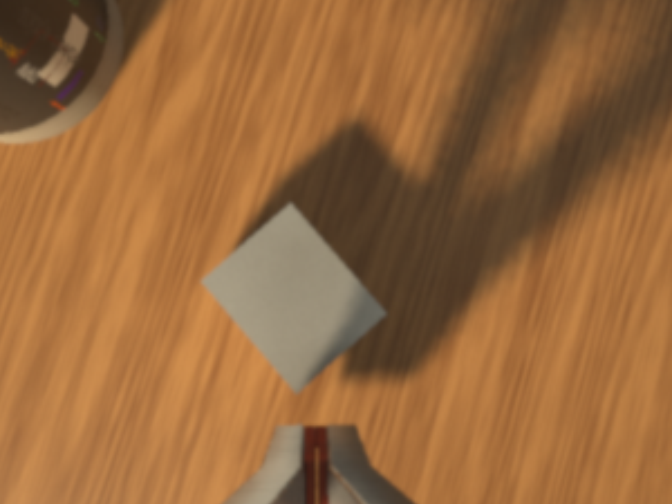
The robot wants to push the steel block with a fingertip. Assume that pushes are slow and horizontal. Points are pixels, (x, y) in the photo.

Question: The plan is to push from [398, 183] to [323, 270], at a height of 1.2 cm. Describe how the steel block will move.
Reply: It slides along with almost no turn.
